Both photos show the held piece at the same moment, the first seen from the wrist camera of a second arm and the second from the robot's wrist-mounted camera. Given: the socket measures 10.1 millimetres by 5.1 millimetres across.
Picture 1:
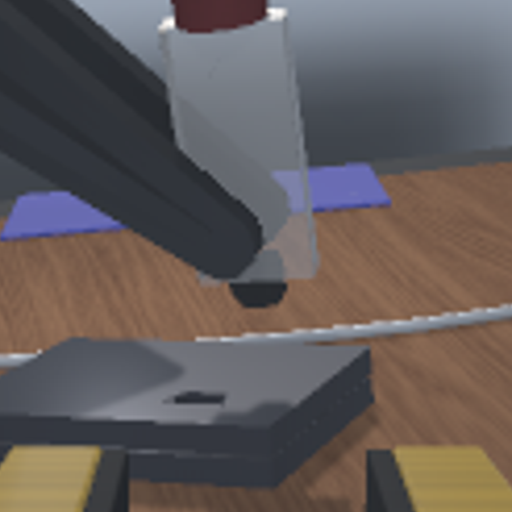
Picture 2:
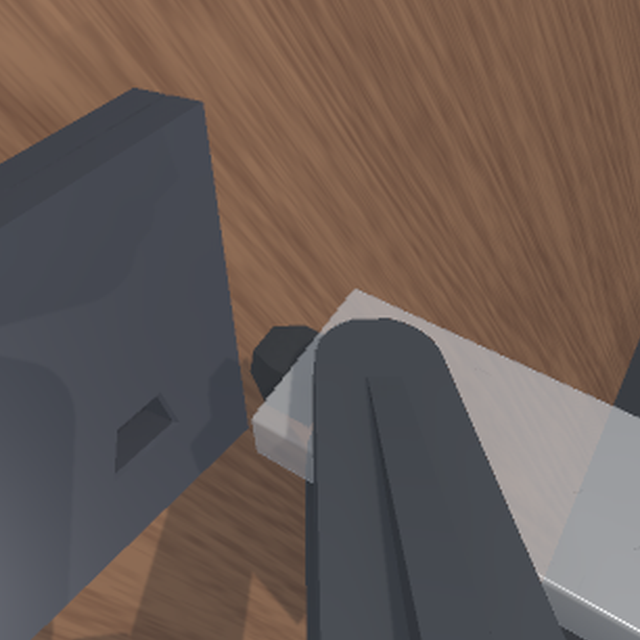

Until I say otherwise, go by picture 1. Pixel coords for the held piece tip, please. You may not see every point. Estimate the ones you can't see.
[263, 303]
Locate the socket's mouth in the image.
[199, 398]
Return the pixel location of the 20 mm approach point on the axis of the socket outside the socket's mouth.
[187, 275]
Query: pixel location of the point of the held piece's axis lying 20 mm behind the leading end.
[246, 187]
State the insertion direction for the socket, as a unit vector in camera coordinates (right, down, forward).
[0.09, 0.94, 0.33]
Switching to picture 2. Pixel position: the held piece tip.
[264, 346]
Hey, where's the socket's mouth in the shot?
[143, 431]
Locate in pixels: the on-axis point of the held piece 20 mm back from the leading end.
[440, 436]
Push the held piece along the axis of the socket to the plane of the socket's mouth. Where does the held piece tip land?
[171, 312]
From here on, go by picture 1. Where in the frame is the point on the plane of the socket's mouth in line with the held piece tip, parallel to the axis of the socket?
[269, 379]
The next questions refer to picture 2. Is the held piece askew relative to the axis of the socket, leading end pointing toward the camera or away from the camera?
Toward
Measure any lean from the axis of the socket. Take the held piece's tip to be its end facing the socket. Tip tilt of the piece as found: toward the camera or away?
As found, the tip is tilted 8° toward the camera.
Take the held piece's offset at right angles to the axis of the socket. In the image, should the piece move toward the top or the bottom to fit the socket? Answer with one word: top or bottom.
bottom
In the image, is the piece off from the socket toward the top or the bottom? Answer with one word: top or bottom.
top
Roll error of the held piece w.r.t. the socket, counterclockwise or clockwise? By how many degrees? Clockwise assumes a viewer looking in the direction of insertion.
Counterclockwise, 13 degrees
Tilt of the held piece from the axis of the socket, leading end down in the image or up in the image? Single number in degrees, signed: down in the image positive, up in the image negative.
-6
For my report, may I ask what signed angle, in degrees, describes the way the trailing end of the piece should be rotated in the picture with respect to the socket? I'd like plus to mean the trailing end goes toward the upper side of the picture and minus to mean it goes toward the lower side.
+6°
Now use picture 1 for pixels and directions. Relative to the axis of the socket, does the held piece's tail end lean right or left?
Left
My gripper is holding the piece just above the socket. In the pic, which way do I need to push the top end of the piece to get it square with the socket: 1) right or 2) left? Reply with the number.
1
